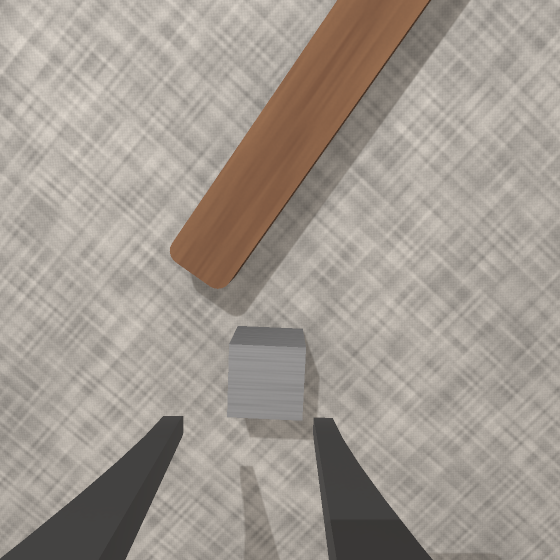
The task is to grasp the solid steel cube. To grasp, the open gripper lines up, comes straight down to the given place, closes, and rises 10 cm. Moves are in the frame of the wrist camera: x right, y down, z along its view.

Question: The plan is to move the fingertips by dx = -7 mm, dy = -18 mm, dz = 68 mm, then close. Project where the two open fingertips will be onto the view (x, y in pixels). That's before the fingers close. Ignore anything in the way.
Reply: [203, 330] and [285, 331]

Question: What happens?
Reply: A finger hits the solid steel cube on the way in.

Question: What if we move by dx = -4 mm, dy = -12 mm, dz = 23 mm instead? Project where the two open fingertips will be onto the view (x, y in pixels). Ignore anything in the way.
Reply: [186, 364] and [295, 365]

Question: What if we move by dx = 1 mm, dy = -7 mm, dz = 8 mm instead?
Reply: [193, 391] and [315, 392]

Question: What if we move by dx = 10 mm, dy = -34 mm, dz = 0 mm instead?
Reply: [217, 304] and [347, 305]
